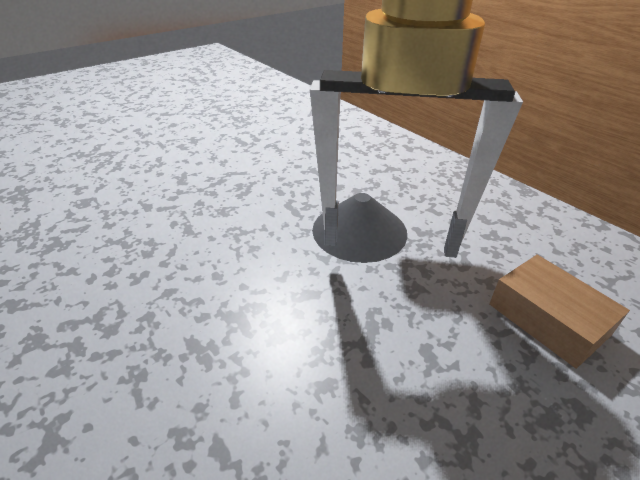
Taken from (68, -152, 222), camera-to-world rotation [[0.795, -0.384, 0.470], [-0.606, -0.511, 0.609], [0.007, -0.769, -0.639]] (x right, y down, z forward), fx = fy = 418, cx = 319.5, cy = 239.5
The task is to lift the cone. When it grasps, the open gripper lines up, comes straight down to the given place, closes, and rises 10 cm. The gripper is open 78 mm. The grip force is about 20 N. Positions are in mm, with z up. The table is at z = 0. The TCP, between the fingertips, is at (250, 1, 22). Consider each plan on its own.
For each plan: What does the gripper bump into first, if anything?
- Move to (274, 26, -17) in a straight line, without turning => The cone
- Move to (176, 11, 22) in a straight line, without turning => Nothing
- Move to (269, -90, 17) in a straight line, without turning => The block
